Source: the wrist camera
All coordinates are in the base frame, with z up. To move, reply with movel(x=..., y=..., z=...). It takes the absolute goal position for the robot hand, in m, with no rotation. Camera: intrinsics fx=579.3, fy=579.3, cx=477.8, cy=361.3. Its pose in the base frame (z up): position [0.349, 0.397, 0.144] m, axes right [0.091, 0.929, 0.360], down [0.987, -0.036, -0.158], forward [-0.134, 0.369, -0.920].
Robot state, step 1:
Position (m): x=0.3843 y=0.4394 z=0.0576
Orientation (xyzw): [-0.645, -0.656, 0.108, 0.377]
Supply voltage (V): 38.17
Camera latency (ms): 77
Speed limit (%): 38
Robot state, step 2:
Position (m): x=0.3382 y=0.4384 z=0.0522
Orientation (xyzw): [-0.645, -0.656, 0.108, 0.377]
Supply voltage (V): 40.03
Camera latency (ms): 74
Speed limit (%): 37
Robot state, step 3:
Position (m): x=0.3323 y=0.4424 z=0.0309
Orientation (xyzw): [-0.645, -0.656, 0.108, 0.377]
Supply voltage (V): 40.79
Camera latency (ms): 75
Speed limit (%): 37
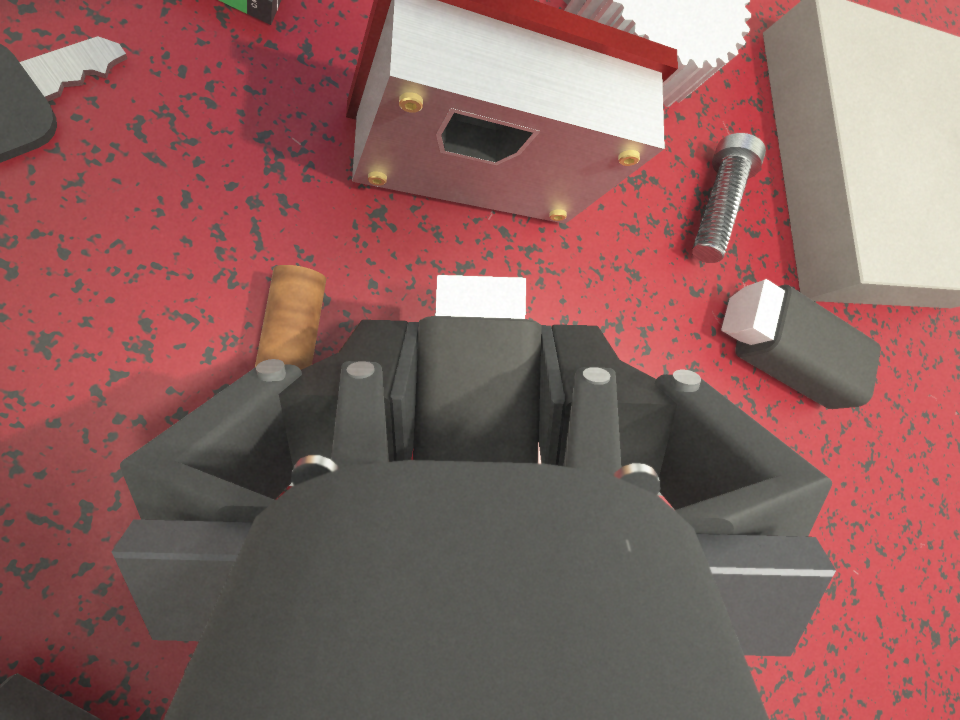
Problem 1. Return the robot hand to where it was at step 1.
movel(x=0.3843, y=0.4394, z=0.0576)
